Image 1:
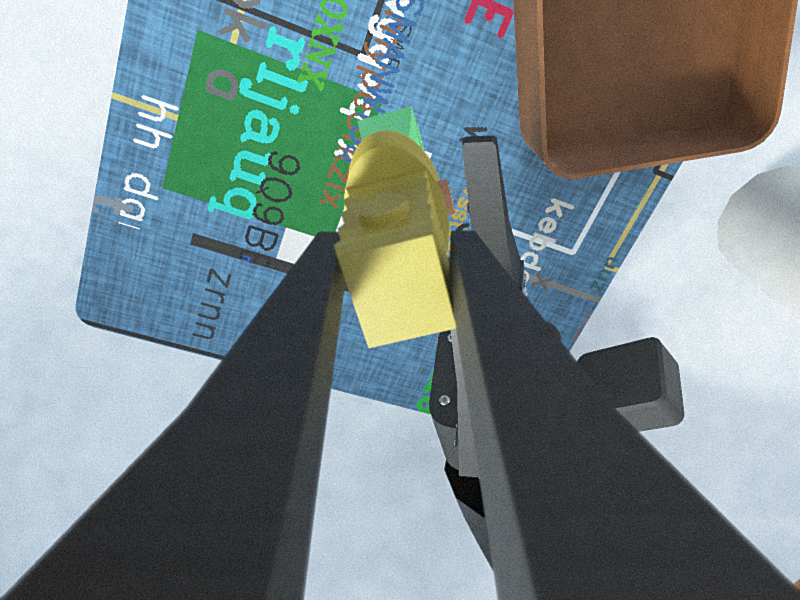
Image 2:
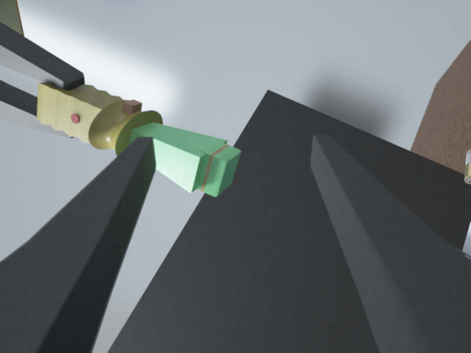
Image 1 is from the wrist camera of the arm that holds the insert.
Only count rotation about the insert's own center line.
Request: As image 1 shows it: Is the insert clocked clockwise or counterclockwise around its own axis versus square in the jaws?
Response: Counterclockwise
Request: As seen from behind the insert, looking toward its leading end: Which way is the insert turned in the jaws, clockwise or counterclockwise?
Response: Counterclockwise
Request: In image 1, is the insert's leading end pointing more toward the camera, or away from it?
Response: Away
